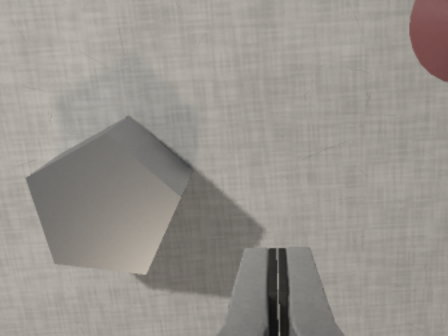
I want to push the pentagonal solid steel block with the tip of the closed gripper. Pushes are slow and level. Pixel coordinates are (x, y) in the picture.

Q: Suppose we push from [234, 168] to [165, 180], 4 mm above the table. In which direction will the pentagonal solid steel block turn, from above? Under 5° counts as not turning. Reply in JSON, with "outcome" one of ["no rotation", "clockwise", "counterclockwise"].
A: {"outcome": "no rotation"}
